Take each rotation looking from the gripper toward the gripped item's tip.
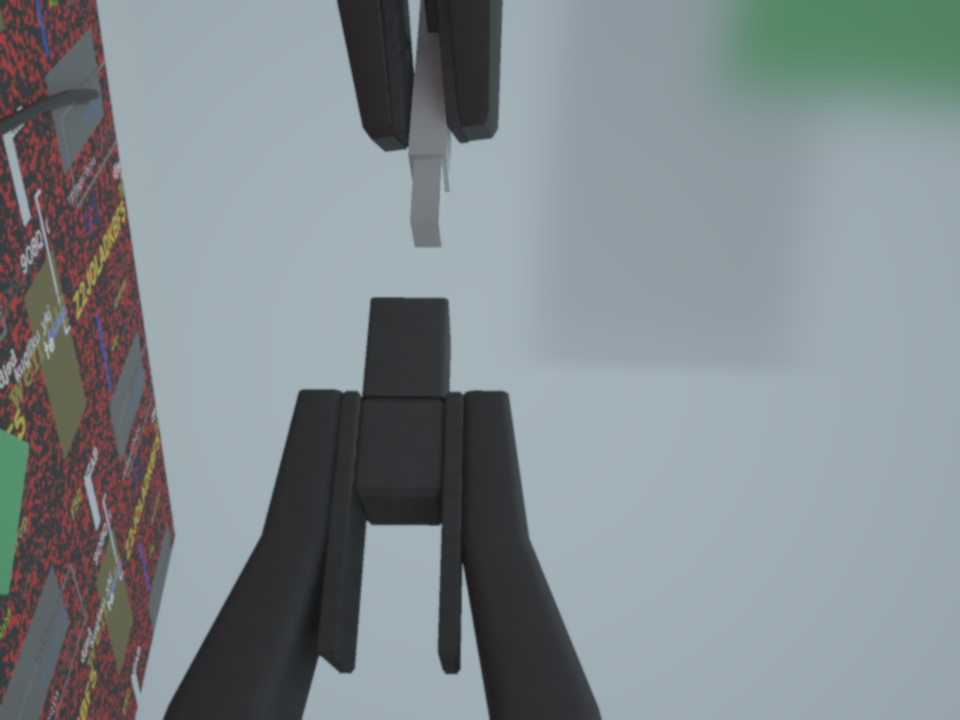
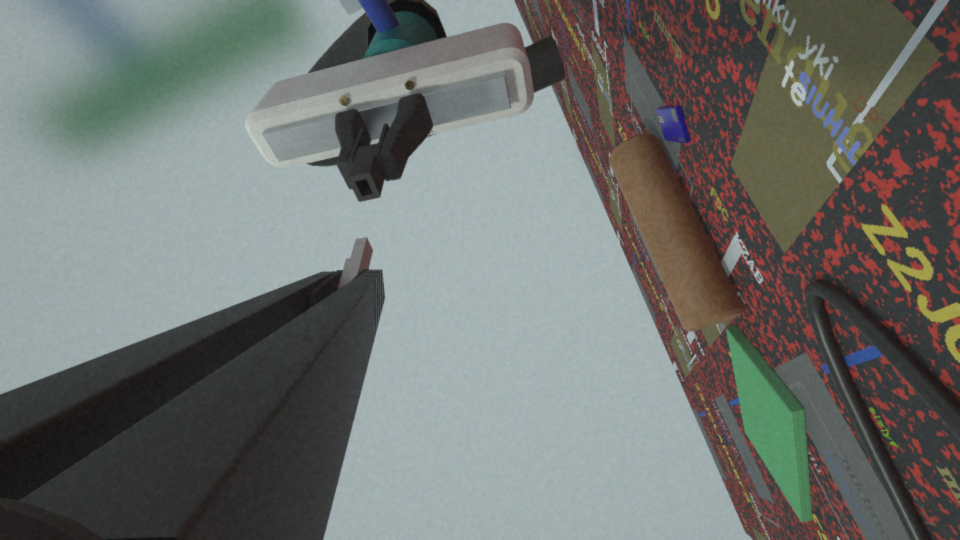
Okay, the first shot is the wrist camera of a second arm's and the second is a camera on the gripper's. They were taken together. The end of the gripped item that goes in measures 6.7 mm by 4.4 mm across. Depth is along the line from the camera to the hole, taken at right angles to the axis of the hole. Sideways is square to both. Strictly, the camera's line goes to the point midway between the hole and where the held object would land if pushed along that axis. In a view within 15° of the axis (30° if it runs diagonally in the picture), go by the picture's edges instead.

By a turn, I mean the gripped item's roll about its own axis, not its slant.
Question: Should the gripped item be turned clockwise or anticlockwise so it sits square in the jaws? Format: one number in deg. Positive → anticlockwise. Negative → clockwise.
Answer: -9

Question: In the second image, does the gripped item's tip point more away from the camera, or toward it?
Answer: away
